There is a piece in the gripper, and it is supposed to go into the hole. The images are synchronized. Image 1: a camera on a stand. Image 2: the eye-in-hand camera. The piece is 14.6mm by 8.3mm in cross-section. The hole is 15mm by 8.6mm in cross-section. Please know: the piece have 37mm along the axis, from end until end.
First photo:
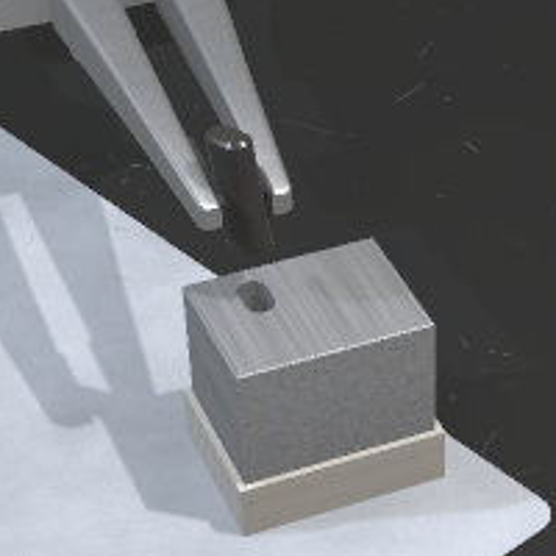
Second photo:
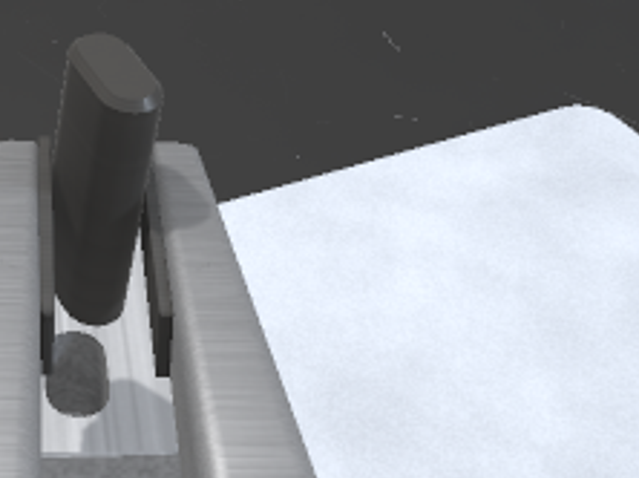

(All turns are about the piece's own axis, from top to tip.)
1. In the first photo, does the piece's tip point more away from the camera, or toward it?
Away

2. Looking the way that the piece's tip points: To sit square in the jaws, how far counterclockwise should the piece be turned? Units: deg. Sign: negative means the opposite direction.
-27

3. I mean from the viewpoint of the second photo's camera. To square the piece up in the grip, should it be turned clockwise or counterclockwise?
Clockwise
